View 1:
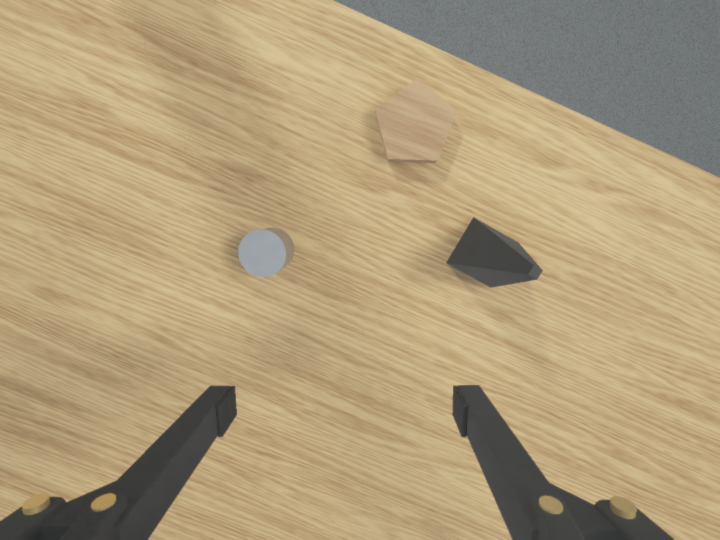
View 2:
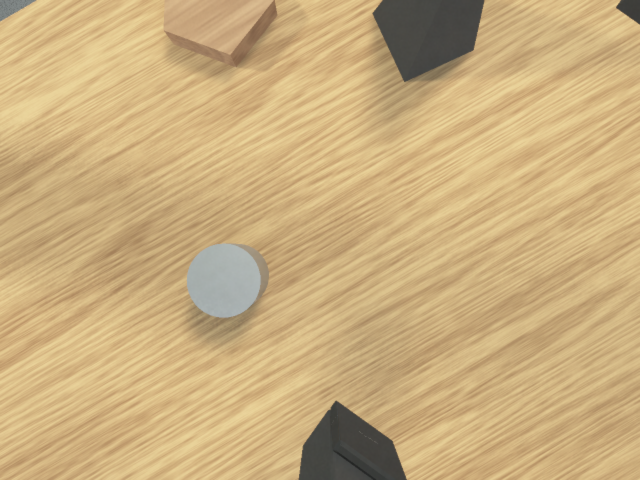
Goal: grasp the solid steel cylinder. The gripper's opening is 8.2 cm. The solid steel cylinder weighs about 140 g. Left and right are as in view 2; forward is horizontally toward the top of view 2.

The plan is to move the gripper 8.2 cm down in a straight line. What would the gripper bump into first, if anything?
Nothing
